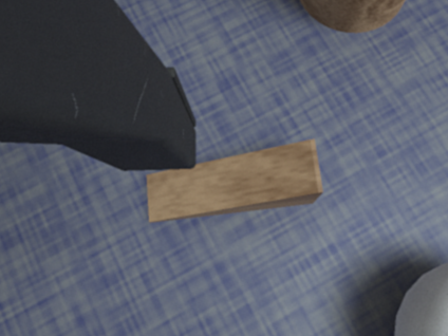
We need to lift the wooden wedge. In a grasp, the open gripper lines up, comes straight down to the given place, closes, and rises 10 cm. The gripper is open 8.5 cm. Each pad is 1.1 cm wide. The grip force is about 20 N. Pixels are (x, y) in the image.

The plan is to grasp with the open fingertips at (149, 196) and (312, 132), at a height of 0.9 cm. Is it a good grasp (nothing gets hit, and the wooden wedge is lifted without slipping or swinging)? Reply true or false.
false
